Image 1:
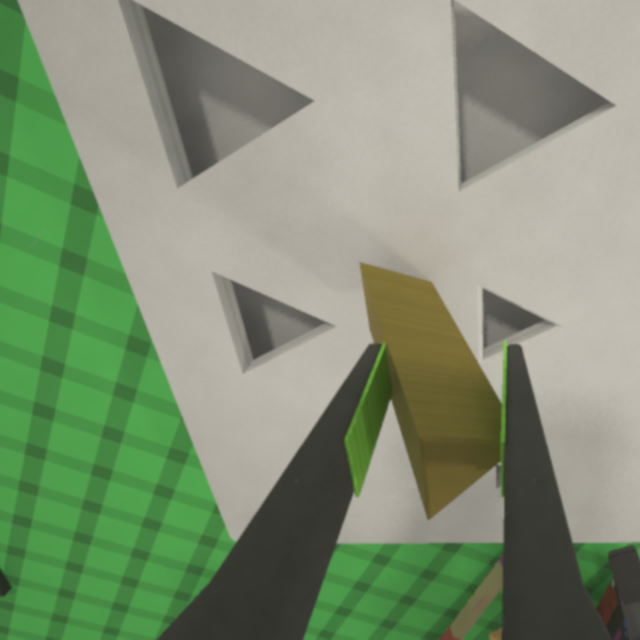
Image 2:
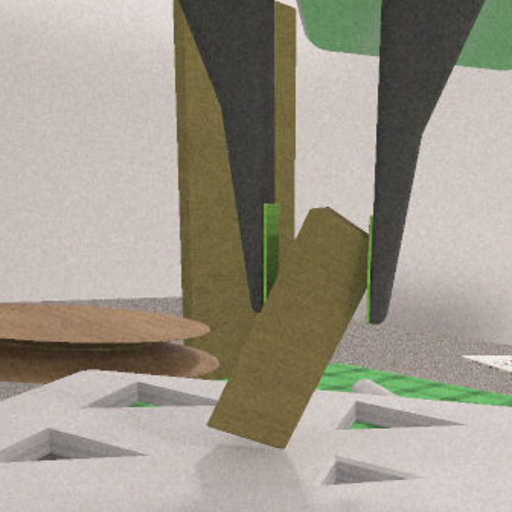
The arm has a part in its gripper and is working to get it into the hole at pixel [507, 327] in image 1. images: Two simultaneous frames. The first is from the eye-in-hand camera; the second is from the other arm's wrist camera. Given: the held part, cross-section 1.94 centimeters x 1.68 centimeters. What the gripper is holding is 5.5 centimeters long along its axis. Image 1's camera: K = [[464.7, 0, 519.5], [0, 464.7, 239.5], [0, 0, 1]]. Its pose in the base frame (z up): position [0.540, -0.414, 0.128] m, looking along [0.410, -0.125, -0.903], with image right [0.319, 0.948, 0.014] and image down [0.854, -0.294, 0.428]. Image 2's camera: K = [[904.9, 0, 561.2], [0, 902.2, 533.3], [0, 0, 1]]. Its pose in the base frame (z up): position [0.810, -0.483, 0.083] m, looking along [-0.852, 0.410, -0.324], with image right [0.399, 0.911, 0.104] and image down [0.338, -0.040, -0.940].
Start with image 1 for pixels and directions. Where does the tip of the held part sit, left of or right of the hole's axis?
left

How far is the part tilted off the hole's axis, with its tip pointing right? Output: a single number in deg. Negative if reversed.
-25

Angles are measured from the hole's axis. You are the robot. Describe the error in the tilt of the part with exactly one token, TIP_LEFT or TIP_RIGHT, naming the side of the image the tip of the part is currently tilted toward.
TIP_LEFT

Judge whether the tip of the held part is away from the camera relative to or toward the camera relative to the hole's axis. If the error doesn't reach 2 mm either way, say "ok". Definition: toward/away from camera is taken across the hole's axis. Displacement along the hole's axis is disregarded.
toward
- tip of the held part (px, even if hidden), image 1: (387, 290)
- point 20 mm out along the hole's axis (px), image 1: (506, 378)
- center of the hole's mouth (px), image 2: (358, 472)
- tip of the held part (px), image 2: (240, 428)
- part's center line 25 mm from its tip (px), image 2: (285, 336)
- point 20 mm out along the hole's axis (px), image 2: (361, 385)
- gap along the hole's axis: 4.4 mm
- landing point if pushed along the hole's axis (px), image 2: (240, 446)
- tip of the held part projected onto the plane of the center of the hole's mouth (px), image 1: (391, 281)
